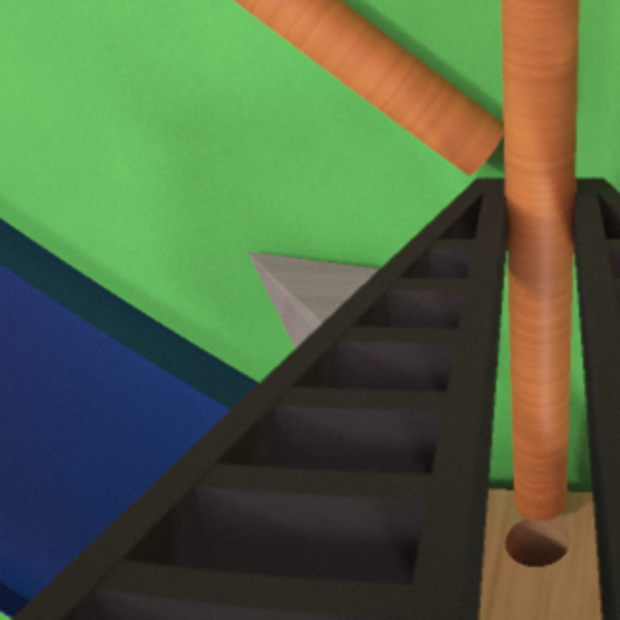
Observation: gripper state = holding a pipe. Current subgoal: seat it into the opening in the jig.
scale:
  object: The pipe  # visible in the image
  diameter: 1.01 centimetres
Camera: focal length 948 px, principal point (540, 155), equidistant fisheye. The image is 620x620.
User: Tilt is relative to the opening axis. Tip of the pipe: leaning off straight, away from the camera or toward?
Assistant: Away
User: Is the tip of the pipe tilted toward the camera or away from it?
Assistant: away
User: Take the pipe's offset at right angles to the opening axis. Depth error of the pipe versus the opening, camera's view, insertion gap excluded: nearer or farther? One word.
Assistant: farther
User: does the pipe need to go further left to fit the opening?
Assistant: yes
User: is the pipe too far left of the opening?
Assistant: no
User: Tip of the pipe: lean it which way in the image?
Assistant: Right
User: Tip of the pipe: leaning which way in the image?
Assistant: Left
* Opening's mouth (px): (537, 541)
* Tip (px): (540, 500)
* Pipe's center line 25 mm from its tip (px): (540, 417)
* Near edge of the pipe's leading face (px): (542, 521)
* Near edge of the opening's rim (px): (540, 566)
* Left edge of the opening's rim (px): (505, 545)
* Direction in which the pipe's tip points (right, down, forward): [0.00, 0.84, 0.54]
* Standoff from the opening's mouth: 3.6 mm
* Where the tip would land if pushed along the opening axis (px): (541, 512)
